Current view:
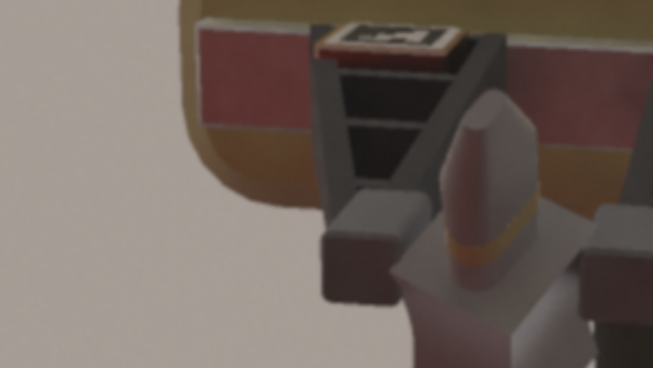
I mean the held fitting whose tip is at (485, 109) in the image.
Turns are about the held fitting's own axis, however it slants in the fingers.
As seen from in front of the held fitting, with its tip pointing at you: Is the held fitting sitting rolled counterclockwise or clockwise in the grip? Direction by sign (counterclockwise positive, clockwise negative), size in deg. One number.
-26.4
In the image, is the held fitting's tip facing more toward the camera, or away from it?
toward
